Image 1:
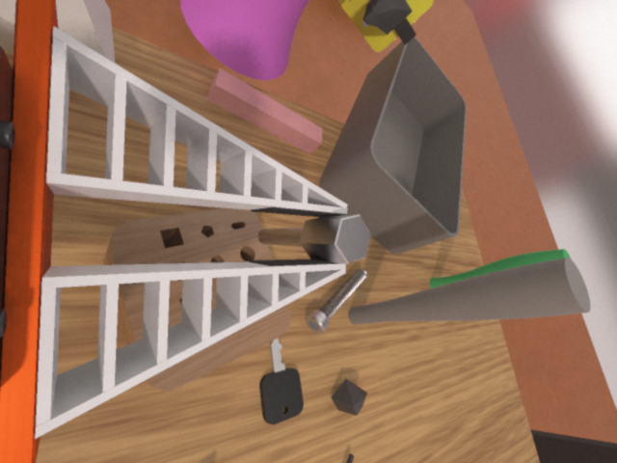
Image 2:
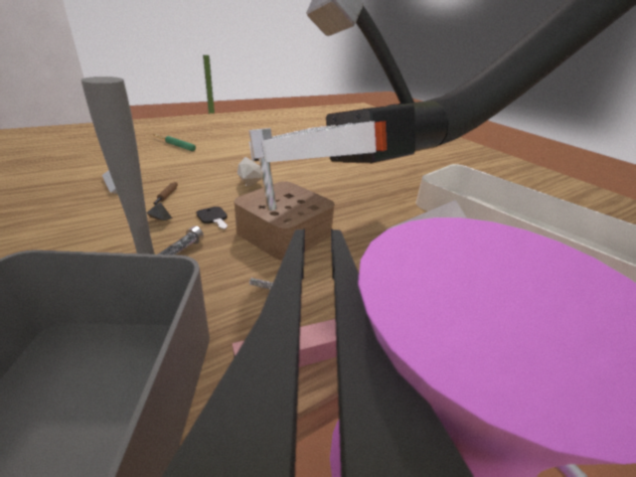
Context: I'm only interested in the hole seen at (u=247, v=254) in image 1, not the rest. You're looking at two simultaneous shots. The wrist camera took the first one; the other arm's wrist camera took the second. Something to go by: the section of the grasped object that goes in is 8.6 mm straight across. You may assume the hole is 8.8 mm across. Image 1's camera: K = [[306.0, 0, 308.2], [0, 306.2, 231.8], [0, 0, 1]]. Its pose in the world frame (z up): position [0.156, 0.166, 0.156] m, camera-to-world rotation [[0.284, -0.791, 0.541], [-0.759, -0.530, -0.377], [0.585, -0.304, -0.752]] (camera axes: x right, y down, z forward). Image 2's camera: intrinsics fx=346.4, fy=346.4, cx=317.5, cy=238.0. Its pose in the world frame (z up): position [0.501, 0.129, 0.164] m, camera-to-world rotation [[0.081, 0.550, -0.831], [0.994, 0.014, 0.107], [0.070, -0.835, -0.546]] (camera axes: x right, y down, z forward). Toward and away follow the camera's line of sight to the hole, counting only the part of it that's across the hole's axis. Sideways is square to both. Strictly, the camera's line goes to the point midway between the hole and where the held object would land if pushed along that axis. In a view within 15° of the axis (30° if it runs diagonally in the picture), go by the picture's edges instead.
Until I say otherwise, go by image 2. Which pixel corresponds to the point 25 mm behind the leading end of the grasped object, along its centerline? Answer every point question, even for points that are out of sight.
(267, 180)
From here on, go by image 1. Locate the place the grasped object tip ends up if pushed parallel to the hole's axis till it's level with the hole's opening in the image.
(257, 241)
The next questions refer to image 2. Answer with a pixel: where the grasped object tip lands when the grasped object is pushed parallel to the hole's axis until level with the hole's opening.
(272, 218)
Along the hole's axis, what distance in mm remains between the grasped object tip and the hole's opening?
9.5 mm
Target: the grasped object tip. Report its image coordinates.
(272, 209)
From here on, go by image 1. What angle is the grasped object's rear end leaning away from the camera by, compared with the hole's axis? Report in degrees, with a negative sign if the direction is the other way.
-9
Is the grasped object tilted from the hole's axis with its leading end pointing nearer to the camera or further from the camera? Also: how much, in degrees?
9° further
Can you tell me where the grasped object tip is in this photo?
(265, 236)
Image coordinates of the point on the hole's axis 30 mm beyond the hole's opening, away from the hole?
(275, 237)
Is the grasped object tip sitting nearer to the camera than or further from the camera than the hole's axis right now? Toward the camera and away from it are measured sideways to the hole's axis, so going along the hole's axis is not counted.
further
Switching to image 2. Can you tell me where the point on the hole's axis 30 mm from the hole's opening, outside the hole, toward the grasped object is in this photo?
(274, 182)
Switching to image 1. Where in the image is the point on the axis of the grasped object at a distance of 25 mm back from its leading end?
(291, 237)
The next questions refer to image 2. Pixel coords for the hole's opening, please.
(274, 213)
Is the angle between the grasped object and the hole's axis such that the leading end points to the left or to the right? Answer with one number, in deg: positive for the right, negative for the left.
9
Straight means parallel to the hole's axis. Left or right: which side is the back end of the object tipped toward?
Left
